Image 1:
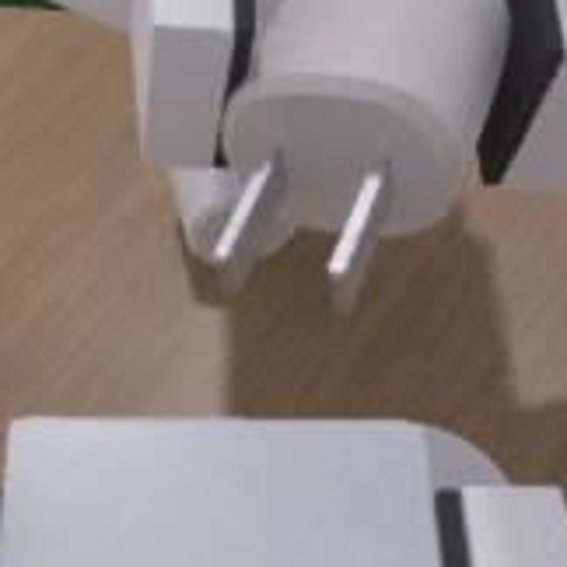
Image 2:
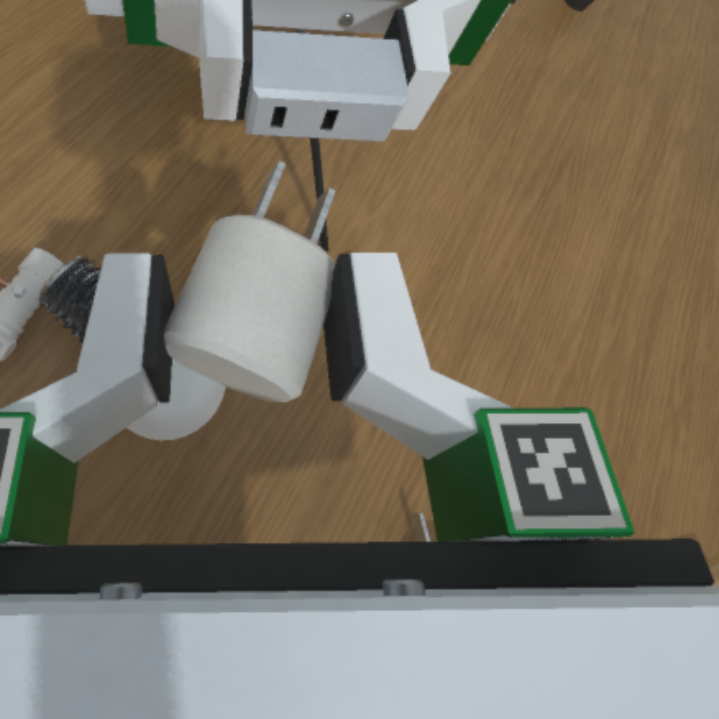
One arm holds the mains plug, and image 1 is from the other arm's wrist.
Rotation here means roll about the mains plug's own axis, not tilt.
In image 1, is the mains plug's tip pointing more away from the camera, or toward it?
Toward

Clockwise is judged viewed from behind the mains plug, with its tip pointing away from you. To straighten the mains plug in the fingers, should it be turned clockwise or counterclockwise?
Counterclockwise

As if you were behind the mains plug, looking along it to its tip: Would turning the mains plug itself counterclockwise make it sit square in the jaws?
Yes

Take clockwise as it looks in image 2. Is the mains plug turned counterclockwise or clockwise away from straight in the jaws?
Clockwise

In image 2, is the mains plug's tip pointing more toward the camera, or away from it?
Away
